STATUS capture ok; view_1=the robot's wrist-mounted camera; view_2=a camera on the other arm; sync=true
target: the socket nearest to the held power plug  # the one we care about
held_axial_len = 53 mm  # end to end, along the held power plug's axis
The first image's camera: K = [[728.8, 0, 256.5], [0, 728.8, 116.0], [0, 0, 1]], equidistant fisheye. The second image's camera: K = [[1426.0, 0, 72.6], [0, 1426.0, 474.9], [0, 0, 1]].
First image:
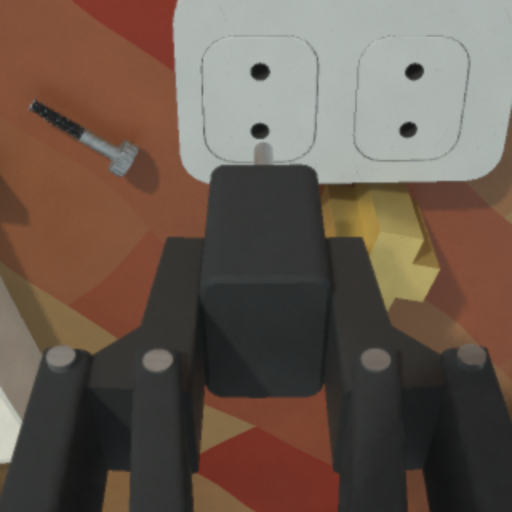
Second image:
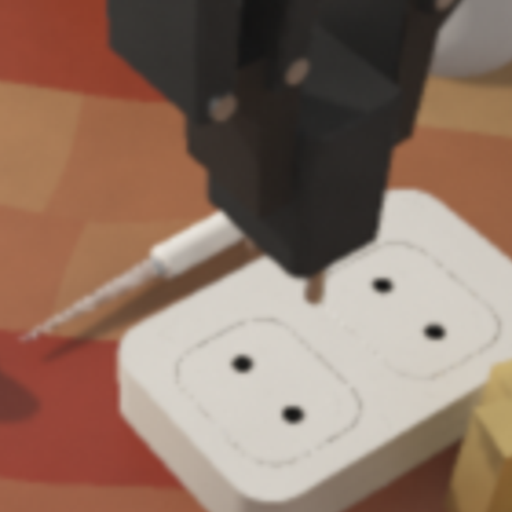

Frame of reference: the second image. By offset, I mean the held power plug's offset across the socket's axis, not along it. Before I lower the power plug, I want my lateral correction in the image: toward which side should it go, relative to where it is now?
The left.

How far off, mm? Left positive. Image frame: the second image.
-0.7 mm
